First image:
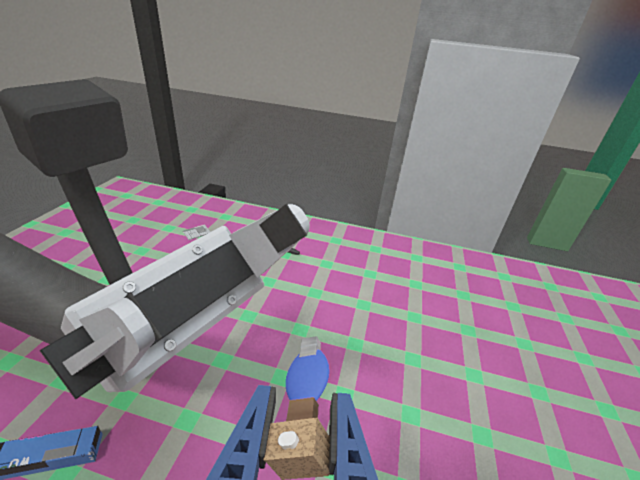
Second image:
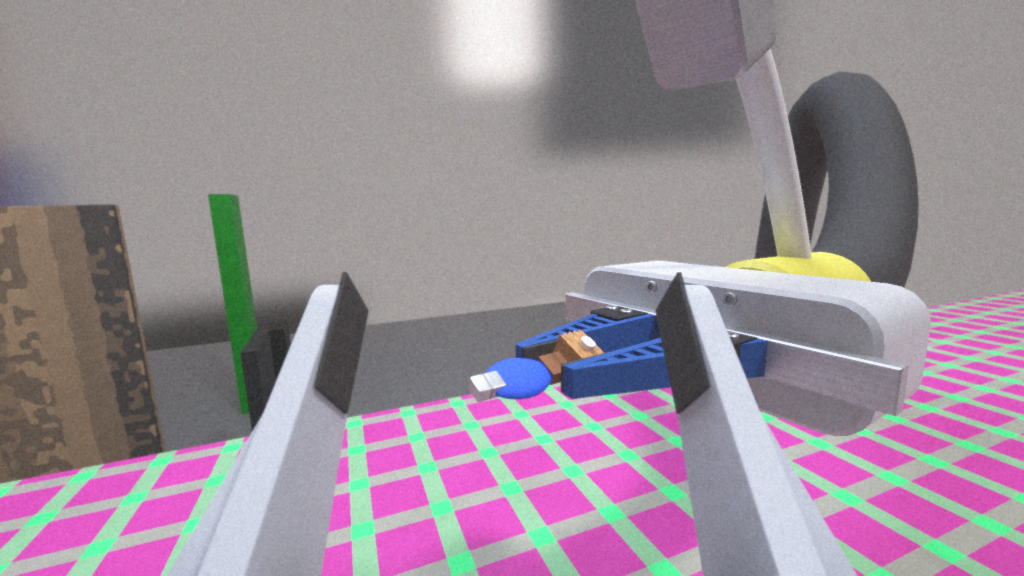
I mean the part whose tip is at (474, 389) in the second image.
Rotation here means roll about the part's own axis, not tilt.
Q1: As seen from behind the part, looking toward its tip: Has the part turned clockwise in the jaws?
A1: no

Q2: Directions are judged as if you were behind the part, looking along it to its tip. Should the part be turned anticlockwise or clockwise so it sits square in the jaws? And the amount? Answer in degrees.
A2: 25° clockwise

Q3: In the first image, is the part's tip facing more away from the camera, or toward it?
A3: away
